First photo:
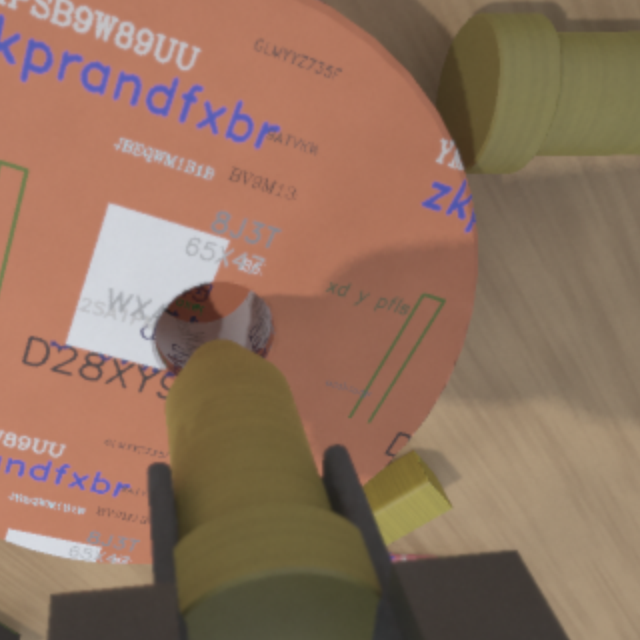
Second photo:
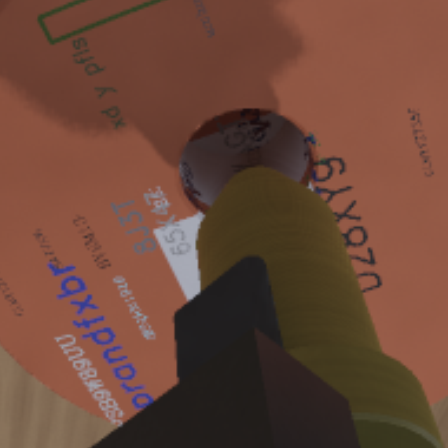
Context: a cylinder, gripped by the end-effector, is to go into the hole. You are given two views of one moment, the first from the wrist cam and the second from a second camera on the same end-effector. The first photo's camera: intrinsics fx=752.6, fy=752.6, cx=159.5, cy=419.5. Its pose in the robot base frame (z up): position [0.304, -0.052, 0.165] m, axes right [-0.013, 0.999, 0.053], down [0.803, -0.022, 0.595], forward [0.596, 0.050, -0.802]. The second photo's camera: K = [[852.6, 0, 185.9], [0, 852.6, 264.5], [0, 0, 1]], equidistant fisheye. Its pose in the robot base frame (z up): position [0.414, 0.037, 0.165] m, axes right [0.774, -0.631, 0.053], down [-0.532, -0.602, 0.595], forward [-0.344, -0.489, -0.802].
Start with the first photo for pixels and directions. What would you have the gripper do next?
Shift the cylinder 0.6 mm toward the camera. Then slide it straight in.
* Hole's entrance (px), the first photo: (215, 338)
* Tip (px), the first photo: (219, 364)
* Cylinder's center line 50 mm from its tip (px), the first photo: (262, 564)
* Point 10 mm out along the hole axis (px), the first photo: (221, 365)
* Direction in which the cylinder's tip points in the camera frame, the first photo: [-0.05, -0.60, 0.80]
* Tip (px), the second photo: (256, 196)
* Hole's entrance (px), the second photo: (247, 171)
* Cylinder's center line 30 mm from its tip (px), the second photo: (283, 310)
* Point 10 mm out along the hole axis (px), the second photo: (254, 202)
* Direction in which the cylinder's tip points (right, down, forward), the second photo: [-0.06, -0.59, 0.80]
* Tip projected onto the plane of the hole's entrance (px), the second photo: (250, 170)
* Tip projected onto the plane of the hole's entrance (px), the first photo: (214, 341)
